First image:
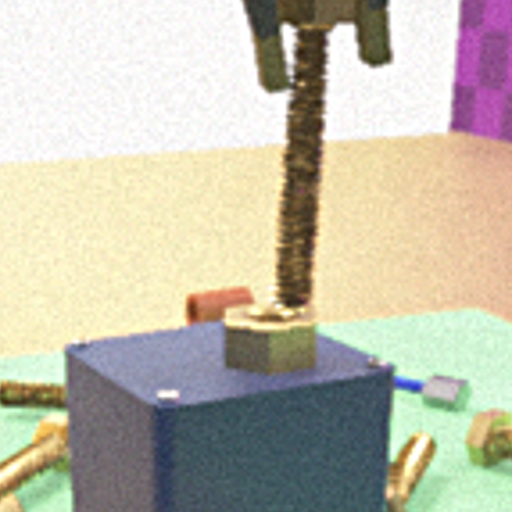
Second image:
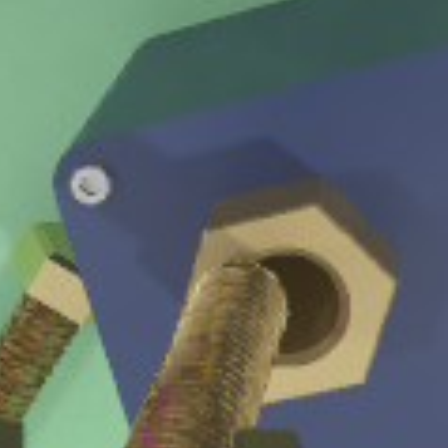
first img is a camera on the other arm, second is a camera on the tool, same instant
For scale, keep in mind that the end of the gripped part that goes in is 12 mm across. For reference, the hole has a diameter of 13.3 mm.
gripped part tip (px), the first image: x=291, y=307
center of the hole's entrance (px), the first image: x=271, y=314
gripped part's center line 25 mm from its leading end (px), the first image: x=298, y=207
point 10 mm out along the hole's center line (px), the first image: x=272, y=275
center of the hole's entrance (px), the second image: x=285, y=307
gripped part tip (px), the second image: x=241, y=303
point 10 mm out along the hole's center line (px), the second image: x=279, y=337
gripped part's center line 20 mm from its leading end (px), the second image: x=218, y=365
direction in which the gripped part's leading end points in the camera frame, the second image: [0.24, -0.36, 0.90]
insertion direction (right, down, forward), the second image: [0.20, -0.36, 0.91]
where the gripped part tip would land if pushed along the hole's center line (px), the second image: x=242, y=297
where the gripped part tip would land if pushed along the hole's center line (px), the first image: x=291, y=314
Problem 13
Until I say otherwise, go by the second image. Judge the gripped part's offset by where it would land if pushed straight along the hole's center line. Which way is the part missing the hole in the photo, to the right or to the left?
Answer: It's missing it to the left.
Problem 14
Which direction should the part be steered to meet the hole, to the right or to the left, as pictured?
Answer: It should be steered to the right.
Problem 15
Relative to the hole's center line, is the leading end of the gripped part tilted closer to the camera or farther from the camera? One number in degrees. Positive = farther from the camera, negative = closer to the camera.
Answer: -0.6
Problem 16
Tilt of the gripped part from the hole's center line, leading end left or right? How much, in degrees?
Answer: 2.4° right
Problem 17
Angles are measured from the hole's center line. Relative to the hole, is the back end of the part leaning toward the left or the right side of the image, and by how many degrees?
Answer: Toward the left side, 2.4 degrees
